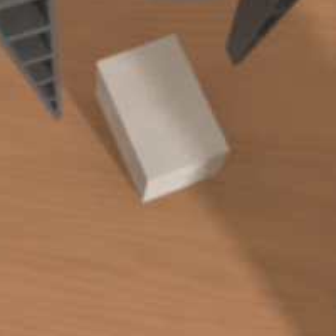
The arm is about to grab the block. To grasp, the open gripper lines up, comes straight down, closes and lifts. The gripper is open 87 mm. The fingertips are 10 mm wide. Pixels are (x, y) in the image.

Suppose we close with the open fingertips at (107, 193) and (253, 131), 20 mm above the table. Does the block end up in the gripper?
Yes.
